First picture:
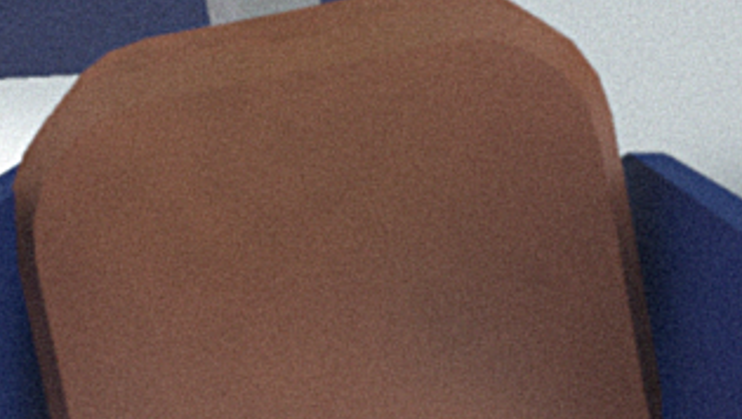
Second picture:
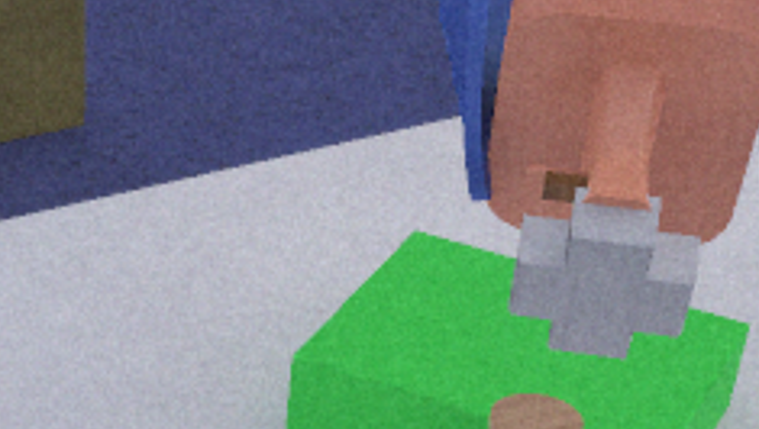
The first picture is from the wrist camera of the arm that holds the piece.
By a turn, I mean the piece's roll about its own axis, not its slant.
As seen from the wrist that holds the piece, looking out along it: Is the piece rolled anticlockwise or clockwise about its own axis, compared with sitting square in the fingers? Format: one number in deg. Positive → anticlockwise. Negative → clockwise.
11
